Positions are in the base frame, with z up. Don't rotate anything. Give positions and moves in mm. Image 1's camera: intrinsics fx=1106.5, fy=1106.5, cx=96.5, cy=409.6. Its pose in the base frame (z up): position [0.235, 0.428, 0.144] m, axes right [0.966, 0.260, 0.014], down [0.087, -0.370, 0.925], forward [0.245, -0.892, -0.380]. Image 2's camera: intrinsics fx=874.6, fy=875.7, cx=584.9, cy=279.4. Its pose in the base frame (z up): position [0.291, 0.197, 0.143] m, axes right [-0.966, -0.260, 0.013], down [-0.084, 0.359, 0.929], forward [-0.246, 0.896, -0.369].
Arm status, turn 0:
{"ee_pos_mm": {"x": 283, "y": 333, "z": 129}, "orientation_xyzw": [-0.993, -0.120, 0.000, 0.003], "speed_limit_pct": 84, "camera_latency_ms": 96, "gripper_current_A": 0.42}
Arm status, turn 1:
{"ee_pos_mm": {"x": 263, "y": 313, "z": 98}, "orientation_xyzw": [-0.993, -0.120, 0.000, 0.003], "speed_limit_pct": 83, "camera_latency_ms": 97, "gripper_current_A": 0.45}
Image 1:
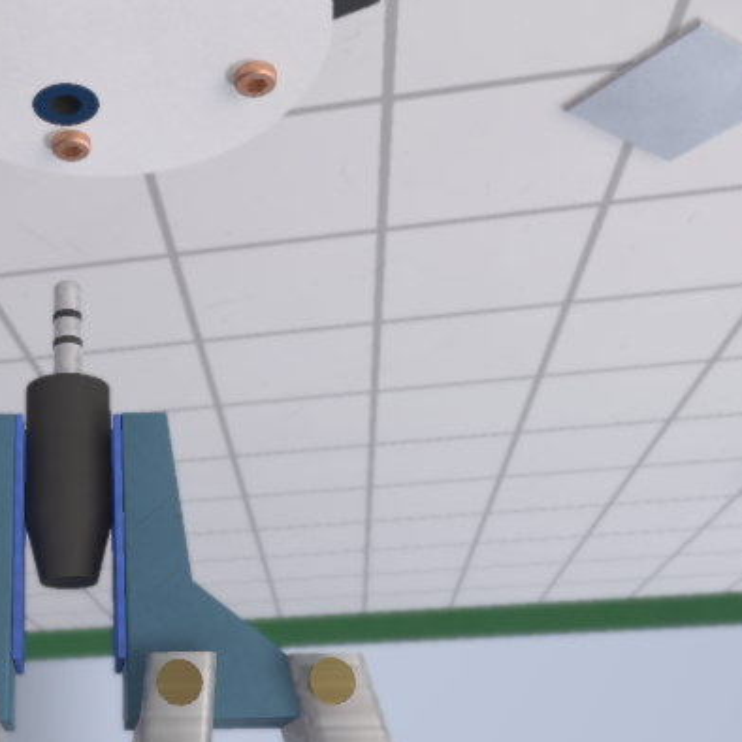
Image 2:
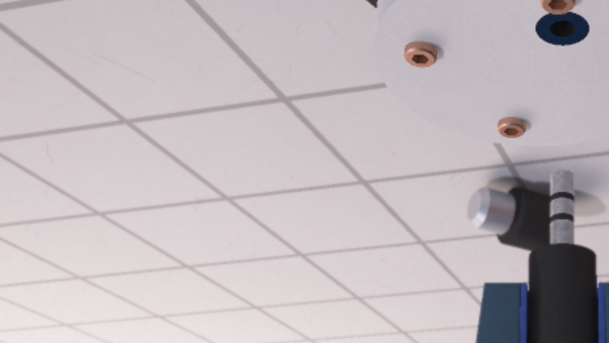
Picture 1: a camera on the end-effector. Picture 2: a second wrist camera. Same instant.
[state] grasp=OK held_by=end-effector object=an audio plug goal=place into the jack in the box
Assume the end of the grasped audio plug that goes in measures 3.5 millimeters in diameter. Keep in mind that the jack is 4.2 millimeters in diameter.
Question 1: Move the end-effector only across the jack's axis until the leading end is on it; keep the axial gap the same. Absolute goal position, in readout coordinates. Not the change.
{"x": 263, "y": 313, "z": 98}
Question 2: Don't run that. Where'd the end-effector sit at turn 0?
{"x": 283, "y": 333, "z": 129}
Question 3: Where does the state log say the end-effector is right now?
{"x": 263, "y": 313, "z": 98}
